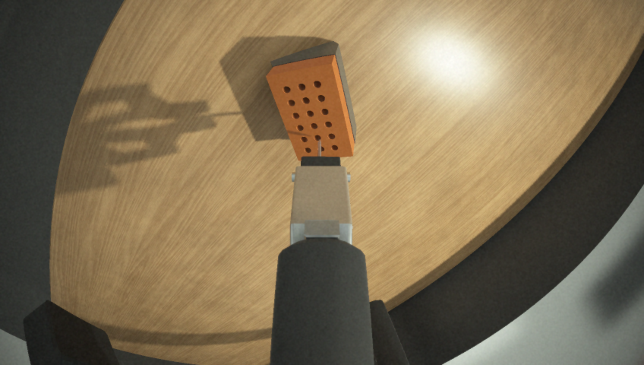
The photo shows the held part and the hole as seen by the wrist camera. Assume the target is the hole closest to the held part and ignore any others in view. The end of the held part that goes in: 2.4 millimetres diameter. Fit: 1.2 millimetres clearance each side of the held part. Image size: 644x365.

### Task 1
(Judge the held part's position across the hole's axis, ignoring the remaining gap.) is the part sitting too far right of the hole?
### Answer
yes
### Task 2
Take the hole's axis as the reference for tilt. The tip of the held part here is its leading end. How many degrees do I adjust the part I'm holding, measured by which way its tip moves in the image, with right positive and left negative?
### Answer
9°
